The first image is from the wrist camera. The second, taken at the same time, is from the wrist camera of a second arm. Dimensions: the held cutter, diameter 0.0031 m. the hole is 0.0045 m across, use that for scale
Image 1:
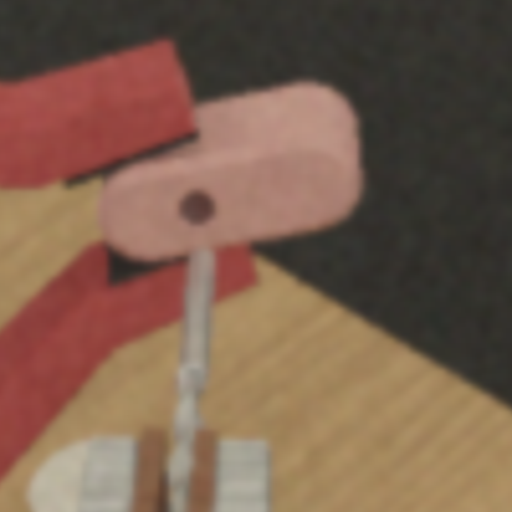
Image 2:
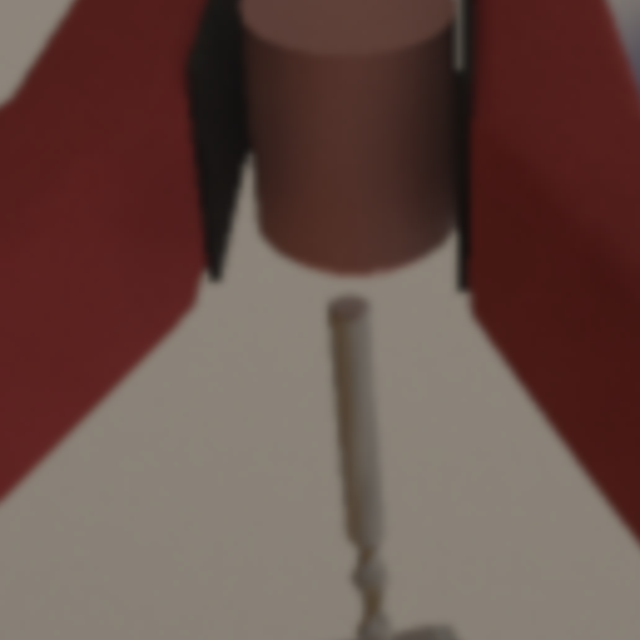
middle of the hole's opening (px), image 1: x=197, y=209
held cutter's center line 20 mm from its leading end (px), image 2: x=362, y=492
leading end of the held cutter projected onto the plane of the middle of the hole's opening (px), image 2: x=342, y=176
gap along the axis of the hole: 11 mm
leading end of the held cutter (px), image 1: x=202, y=258
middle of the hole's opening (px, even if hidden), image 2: x=353, y=184
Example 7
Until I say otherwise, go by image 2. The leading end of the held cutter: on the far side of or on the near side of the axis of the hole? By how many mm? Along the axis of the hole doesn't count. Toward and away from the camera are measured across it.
1 mm to the far side
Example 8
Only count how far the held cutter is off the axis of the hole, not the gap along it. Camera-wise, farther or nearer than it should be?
Farther
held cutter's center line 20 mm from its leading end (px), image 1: x=195, y=349
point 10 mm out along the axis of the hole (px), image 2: x=358, y=299
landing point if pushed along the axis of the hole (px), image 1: x=206, y=212
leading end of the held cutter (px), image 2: x=349, y=304
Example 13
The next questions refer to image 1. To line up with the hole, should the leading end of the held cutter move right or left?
left
